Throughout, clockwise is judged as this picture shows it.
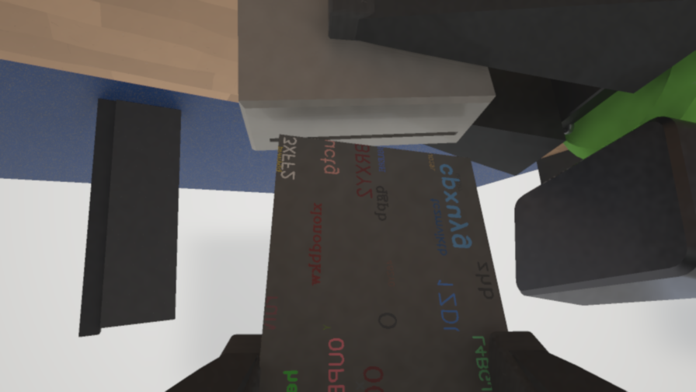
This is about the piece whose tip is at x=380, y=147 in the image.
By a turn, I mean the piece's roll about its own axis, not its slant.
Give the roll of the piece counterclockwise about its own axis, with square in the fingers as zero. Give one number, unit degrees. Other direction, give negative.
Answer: -14.8

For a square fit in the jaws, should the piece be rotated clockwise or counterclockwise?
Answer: counterclockwise
